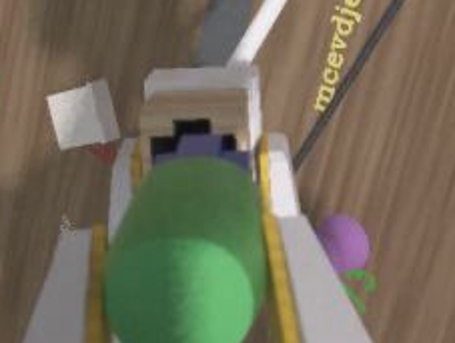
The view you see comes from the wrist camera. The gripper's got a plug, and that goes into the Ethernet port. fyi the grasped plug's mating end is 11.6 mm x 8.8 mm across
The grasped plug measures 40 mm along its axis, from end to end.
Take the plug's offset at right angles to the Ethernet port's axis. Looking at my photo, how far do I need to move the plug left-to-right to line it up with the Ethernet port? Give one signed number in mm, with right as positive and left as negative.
-2 mm

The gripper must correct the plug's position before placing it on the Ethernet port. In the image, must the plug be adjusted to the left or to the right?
To the left
